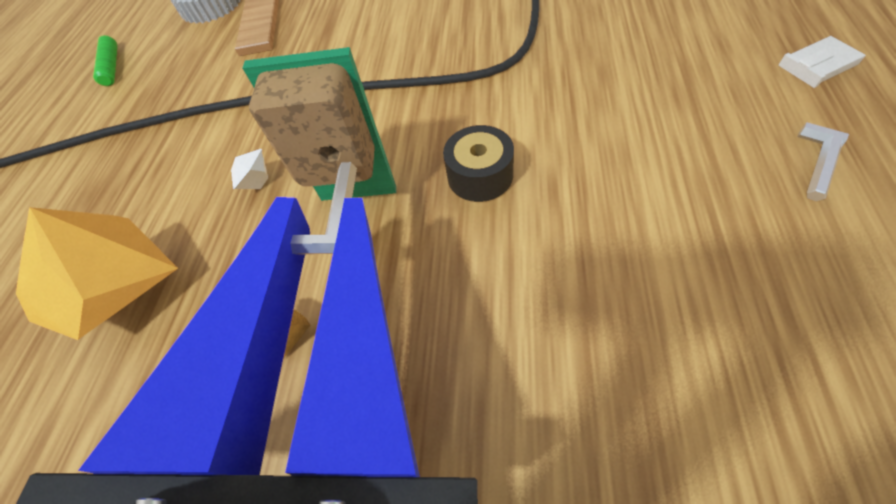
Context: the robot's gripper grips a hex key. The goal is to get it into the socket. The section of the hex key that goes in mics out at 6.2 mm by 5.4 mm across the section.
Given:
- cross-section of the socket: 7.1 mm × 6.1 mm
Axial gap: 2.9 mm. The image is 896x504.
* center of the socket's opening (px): (329, 154)
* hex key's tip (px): (347, 167)
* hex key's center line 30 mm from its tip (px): (335, 235)
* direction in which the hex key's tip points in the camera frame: [-0.01, -0.80, 0.59]
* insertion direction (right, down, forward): [-0.04, -0.85, 0.52]
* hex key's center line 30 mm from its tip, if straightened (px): (339, 240)
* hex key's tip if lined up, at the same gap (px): (328, 160)
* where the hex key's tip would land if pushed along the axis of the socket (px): (348, 161)

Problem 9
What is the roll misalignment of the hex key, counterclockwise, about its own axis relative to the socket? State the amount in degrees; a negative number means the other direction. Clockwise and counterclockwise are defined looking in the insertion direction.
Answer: -7

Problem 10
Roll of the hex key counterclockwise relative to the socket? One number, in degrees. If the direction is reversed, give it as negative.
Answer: -7

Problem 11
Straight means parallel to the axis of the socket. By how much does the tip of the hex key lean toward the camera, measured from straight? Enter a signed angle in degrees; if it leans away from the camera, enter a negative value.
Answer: -5°

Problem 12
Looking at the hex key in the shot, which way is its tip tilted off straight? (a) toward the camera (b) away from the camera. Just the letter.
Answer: b

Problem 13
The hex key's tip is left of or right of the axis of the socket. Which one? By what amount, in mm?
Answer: right, 7 mm

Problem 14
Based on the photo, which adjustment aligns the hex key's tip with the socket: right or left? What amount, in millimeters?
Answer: left, 7 mm

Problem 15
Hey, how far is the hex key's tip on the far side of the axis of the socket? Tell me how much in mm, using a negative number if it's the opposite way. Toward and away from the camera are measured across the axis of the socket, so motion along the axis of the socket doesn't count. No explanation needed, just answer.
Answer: 2

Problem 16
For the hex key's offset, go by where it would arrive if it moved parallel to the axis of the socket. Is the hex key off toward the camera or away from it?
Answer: away

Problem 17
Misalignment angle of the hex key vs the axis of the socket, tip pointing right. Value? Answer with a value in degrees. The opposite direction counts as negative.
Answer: 3

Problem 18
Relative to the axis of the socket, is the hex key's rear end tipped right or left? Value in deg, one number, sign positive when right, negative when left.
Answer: -3

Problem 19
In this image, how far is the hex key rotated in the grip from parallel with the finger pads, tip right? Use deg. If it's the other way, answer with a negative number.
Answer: -1
